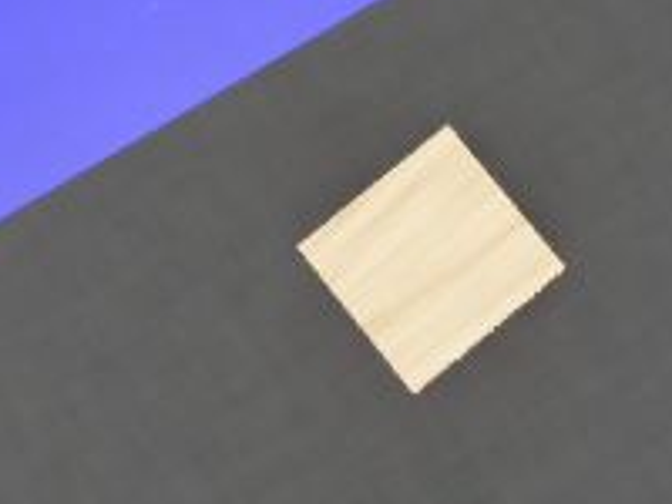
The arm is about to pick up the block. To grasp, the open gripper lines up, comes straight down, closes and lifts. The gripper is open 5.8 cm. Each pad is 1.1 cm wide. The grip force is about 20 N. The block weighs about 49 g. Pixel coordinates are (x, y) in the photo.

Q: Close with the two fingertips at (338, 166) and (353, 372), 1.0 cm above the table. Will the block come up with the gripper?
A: No.
